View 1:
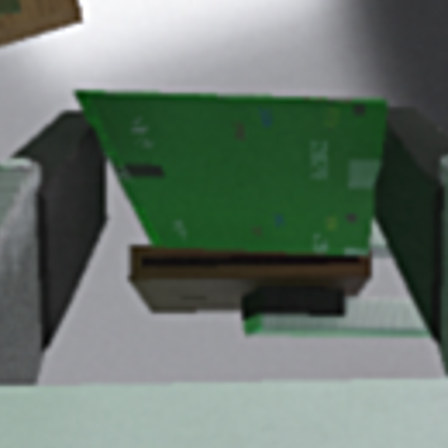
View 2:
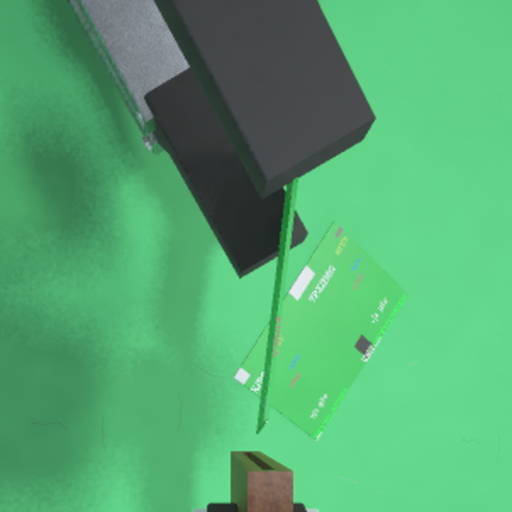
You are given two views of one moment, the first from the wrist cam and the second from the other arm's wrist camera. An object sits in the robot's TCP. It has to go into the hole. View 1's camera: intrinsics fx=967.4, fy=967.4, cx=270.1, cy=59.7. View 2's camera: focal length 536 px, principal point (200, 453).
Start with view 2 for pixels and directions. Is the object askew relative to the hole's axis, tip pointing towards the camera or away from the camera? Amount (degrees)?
Towards, 5°

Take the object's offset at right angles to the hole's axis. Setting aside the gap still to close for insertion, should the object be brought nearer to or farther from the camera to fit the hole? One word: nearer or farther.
farther

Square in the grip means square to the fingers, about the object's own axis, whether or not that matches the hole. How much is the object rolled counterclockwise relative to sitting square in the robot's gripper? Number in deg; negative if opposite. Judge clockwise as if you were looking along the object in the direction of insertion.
-5

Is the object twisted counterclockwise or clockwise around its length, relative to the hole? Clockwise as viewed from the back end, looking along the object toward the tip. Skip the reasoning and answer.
Clockwise

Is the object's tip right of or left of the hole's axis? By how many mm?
Right, 1.5 mm
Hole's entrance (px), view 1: (250, 260)
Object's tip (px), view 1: (259, 249)
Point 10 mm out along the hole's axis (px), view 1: (251, 253)
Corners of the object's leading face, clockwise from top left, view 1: (158, 243), (363, 252), (363, 255), (157, 247)
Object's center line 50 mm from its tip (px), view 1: (244, 174)
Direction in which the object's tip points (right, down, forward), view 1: [0.05, 0.48, 0.88]
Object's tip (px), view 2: (261, 428)
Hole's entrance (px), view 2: (254, 458)
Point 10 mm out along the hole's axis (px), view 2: (255, 419)
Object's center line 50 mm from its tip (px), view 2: (285, 229)
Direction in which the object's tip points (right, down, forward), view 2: [-0.12, 0.99, -0.01]
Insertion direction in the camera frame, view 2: [0.00, 1.00, 0.07]
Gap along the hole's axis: 7.8 mm
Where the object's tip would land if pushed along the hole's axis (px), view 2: (260, 459)
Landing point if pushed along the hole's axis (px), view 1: (259, 255)
